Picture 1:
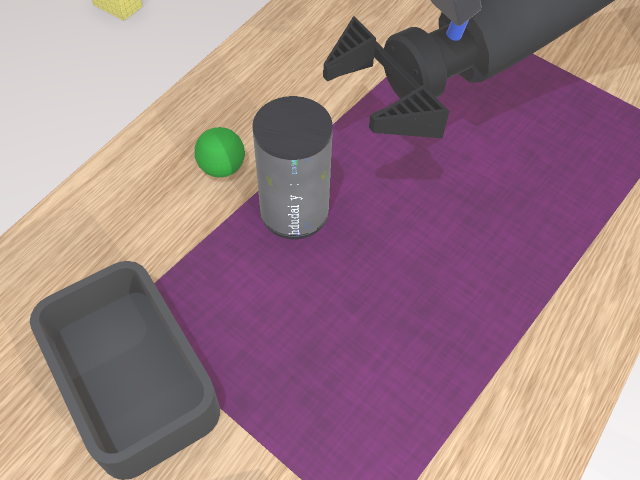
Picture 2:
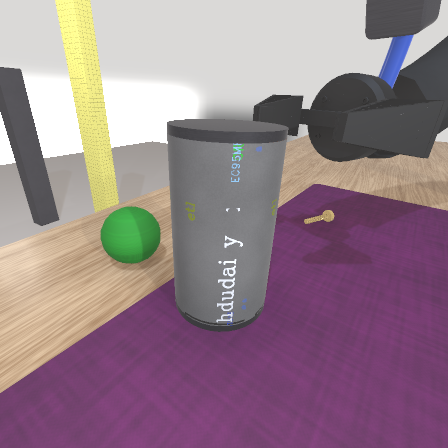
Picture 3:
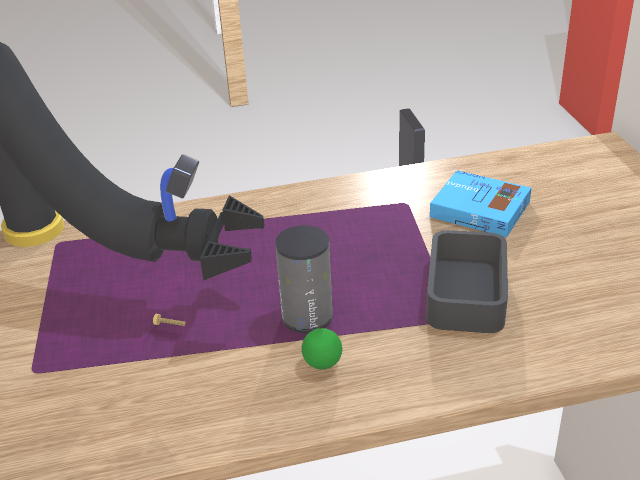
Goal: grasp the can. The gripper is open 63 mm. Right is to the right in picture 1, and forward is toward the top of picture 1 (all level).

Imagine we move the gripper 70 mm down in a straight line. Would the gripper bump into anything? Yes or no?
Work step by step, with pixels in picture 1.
Path of the gripper's tip: (347, 97) to (344, 151)
Height above the table: 122 mm to 53 mm
Nothing is in the way.
Answer: No
